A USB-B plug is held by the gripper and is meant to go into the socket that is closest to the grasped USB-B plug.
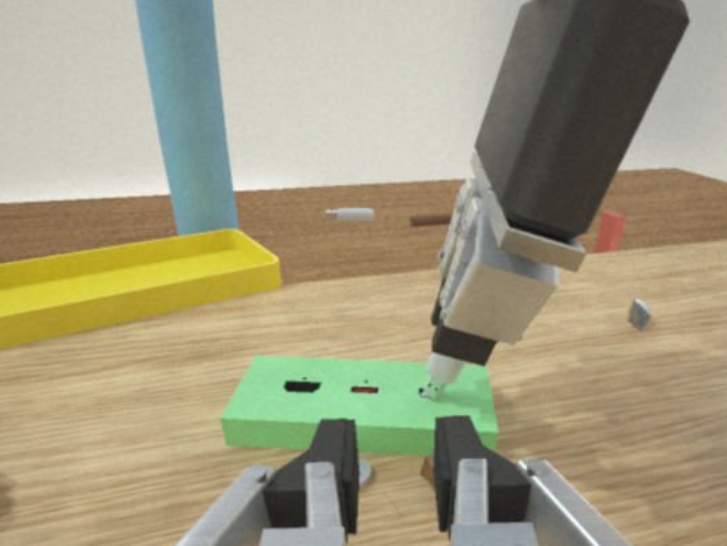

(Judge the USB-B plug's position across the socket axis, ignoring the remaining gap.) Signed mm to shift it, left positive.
1.7 mm
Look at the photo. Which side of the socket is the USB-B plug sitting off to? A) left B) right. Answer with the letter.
B
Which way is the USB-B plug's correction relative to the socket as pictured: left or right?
Left
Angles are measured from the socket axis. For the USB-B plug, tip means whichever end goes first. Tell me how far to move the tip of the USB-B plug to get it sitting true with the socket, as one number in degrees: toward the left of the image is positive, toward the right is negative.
-17°
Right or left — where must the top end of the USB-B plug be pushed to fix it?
It must be pushed to the left.
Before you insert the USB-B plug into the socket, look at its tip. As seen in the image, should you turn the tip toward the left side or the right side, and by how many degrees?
The right side, 17 degrees
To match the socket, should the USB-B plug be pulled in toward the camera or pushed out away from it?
Pushed out
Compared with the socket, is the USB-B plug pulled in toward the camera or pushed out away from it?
Pulled in
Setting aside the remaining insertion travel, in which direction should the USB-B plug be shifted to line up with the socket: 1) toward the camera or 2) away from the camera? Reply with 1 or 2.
2
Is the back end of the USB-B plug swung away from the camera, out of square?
No
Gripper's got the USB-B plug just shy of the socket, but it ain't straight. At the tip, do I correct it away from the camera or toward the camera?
Toward
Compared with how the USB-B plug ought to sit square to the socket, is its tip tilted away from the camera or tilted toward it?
Away from the camera
